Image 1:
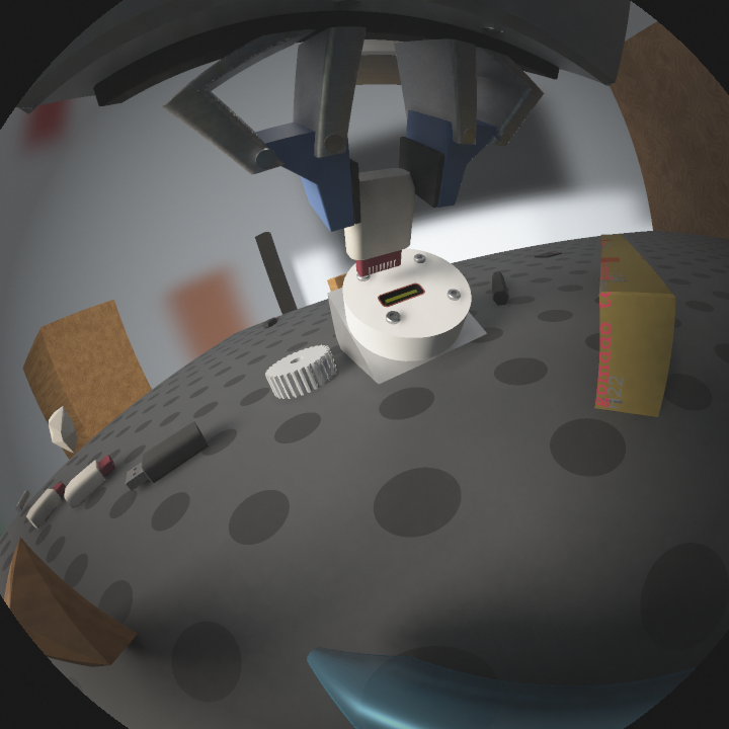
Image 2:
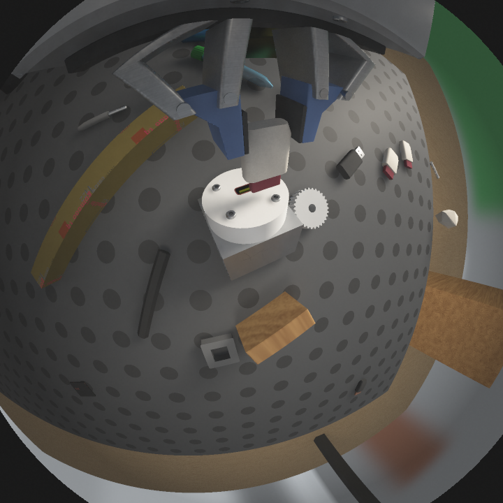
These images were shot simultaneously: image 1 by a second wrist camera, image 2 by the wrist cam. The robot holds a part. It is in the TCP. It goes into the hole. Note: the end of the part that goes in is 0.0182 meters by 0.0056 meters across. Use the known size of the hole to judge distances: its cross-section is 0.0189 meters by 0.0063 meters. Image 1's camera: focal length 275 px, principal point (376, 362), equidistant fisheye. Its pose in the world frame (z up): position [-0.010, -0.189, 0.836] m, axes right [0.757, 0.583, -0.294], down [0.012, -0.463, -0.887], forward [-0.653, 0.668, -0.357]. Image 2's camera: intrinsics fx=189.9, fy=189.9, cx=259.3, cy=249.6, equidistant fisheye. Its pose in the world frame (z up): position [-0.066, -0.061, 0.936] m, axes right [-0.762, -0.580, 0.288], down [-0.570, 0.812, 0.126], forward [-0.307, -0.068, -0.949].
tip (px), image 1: (378, 267)
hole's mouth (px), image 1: (401, 294)
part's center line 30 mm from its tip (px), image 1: (379, 200)
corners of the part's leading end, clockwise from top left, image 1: (355, 270), (395, 258), (401, 265), (361, 277)
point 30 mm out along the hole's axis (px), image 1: (407, 232)
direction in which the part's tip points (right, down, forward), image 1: [0.00, 0.54, 0.84]
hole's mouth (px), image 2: (249, 187)
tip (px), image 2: (264, 185)
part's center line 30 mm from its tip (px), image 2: (265, 141)
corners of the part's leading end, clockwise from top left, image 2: (248, 187), (276, 178), (280, 184), (252, 193)
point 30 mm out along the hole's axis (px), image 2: (247, 146)
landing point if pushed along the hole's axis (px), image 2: (264, 195)
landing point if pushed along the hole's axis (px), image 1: (378, 281)
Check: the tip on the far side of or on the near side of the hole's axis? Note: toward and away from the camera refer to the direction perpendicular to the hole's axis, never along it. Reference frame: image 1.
far side
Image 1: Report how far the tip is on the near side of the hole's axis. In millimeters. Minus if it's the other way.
-7.1
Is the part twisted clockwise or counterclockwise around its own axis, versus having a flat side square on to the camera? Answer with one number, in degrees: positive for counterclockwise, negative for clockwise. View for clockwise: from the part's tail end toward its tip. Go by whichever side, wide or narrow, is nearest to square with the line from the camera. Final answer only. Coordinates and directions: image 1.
26.6
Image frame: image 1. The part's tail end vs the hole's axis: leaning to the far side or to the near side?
far side
